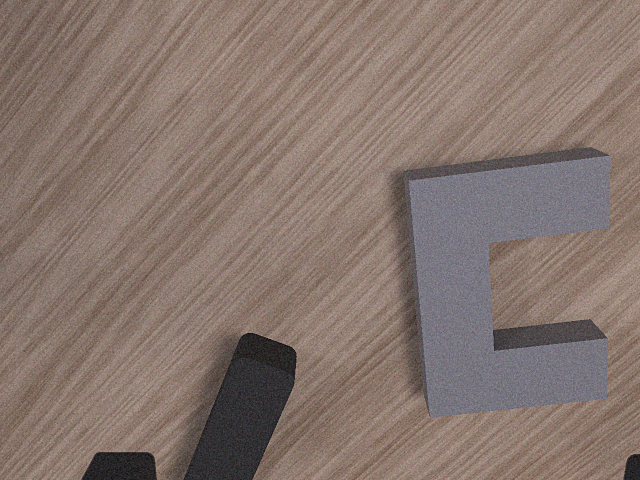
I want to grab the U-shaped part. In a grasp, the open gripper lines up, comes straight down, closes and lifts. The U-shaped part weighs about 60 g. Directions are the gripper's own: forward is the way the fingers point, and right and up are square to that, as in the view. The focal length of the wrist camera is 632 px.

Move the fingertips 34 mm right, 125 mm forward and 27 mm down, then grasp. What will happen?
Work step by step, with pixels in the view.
Open fingertips: [346, 303] and [548, 304]
Their height above the table: 11 mm
Way in: clear.
The fingers overlap it by 4 mm from their tips.
Width at the pads: 25 mm
Once gripped, the pads press on it about 5° from head-on.
Weight: about 60 g
Center of mass: [493, 288], 16 mm horizontally from the middle of where it's gripped
The pads can hold that.
Answer: It's held firmly, and lifts cleanly.

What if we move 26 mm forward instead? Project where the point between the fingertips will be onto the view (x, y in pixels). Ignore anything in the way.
[376, 384]
